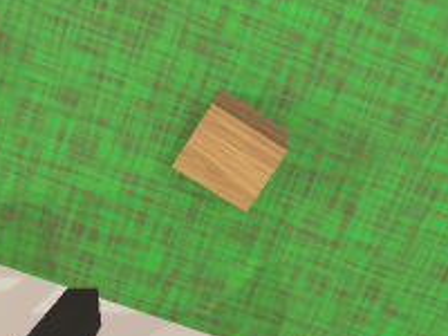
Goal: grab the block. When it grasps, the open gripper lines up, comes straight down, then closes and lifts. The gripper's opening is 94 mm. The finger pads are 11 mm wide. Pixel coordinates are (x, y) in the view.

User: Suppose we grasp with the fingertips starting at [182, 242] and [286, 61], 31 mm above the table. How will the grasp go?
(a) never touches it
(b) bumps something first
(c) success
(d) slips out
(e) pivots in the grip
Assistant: c
